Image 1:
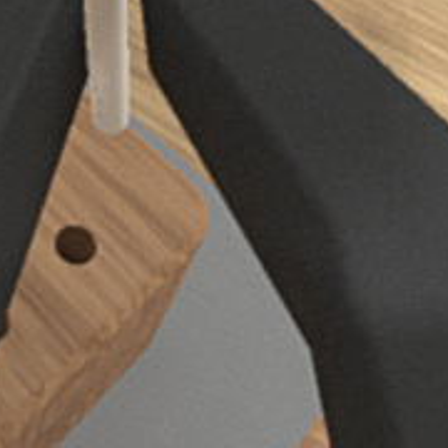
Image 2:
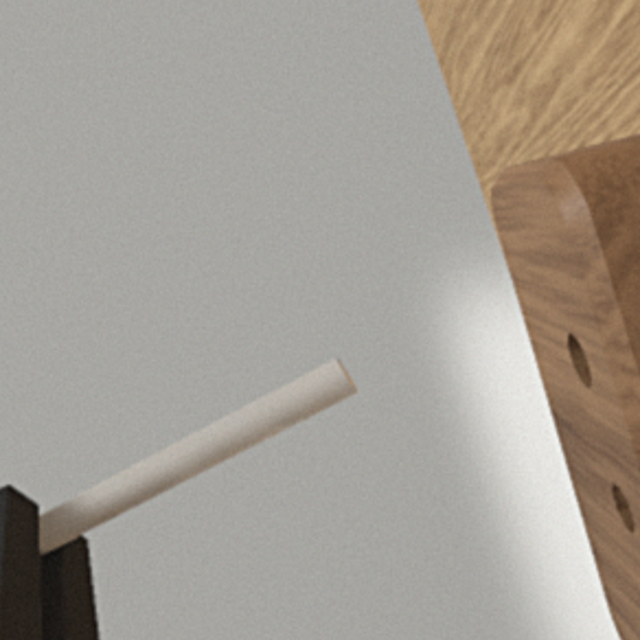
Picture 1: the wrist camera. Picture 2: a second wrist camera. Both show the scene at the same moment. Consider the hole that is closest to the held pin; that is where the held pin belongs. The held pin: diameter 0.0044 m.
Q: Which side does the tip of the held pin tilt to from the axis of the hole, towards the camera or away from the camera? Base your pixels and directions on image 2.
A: towards
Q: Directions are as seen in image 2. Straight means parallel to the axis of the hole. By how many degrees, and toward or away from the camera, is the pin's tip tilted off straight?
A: 6 degrees, toward the camera.
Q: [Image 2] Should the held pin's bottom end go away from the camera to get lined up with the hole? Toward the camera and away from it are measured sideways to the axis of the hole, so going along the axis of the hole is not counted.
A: no
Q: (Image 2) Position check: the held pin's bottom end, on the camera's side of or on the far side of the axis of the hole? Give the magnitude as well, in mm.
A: far side, 2.1 mm
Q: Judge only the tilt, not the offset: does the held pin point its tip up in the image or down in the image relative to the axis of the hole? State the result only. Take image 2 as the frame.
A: up
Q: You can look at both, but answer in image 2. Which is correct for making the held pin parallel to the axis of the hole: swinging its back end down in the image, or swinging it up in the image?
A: up
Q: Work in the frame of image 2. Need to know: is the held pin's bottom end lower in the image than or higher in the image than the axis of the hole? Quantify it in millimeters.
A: higher, 3.2 mm
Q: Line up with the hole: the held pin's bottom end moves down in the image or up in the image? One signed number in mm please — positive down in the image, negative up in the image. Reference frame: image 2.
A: 3.2
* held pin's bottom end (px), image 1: (110, 117)
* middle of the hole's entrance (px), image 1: (75, 244)
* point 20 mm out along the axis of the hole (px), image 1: (107, 155)
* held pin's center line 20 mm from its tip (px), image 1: (106, 30)
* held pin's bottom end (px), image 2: (347, 375)
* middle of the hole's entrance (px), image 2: (579, 360)
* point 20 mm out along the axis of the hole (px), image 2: (376, 400)
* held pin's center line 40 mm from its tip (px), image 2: (56, 527)
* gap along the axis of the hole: 22.1 mm
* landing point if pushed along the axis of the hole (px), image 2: (563, 330)
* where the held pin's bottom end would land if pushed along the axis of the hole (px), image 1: (74, 217)
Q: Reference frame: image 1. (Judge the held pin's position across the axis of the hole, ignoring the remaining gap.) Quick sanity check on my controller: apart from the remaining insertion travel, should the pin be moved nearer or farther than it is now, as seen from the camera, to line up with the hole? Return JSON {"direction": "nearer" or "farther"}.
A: {"direction": "nearer"}
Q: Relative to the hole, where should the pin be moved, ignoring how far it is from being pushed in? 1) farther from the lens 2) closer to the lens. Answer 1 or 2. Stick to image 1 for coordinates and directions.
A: 2
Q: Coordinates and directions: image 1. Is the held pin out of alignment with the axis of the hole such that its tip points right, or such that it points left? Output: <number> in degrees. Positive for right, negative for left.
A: 10
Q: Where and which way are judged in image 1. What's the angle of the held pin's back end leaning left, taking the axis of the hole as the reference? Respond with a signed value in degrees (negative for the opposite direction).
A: 10
